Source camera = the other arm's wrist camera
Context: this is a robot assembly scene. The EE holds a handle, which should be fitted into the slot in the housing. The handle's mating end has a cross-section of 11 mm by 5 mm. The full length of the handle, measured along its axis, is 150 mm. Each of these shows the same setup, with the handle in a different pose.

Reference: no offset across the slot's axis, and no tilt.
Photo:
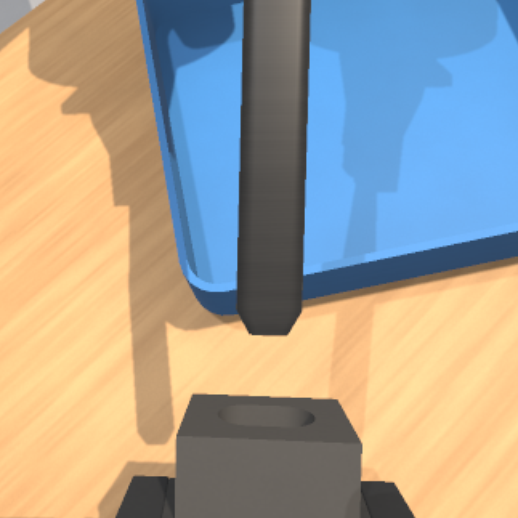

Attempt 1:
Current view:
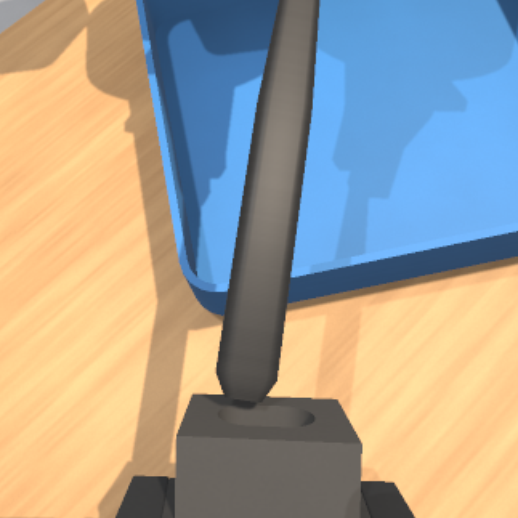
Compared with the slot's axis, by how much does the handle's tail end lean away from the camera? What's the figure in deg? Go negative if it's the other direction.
+14

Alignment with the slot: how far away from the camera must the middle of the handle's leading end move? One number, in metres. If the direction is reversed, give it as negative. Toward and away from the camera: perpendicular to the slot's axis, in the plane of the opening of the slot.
-0.0022
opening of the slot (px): [266, 415]
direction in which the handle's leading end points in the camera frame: [-0.15, 0.97, -0.20]

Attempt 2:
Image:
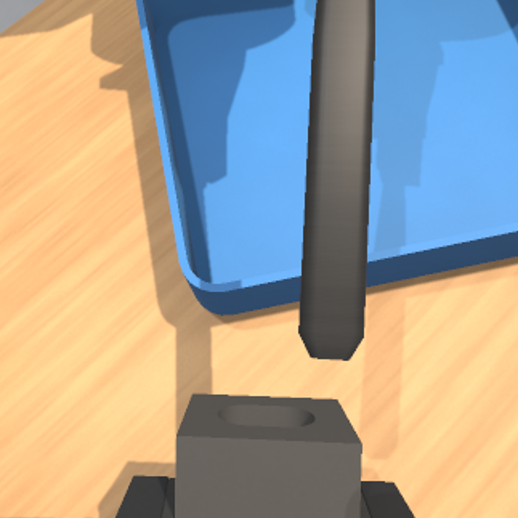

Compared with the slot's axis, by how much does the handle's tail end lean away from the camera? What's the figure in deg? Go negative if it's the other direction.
+6

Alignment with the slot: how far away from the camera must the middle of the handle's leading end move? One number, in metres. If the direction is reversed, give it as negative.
-0.0023
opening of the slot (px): [266, 415]
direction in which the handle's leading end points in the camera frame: [-0.06, 1.00, -0.07]
